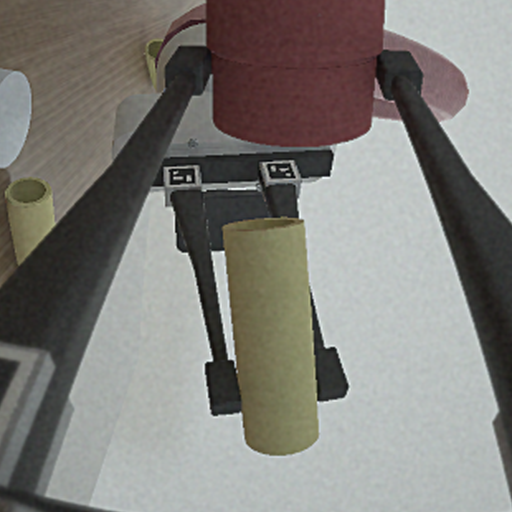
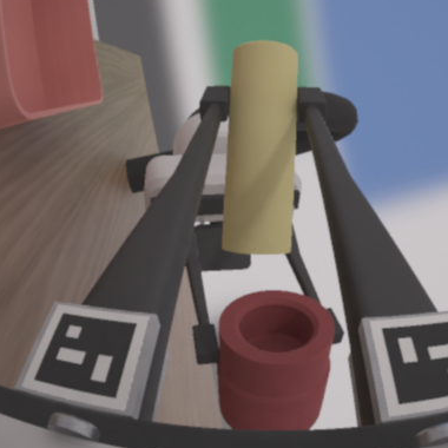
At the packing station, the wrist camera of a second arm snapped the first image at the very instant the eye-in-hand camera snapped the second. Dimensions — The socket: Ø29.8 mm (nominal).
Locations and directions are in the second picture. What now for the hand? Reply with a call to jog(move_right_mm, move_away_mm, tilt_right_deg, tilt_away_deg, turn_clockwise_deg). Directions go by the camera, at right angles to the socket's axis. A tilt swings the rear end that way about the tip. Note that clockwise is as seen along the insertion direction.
jog(9.1, -3.8, 0, -22, 0)
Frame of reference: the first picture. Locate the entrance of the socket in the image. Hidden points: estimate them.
x=292, y=118
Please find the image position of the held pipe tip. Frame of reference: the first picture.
x=263, y=223
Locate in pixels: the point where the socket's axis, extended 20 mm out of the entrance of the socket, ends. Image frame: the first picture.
x=290, y=181
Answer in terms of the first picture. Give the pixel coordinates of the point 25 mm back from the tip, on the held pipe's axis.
x=270, y=302
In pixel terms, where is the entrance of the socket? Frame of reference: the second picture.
x=276, y=323
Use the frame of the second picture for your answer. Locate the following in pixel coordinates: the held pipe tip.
x=256, y=249
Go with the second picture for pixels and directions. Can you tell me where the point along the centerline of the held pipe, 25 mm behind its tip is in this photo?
x=259, y=181
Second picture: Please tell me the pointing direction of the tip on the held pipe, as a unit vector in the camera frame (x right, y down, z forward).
[-0.05, 1.00, -0.08]
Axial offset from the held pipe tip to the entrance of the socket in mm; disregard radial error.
31.7 mm
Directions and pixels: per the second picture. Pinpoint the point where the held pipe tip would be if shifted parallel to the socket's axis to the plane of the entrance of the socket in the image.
x=254, y=316
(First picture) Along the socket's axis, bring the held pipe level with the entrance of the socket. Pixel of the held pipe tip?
x=264, y=124
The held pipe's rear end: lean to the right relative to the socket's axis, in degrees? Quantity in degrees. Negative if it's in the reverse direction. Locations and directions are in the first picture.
+6
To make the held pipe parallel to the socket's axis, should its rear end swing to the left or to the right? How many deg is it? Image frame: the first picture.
Left, 6°
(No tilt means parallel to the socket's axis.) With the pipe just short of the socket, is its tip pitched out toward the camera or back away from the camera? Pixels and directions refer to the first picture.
Back away from the camera
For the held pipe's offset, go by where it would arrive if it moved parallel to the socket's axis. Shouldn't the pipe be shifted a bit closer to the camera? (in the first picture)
No
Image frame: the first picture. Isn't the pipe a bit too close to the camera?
Yes
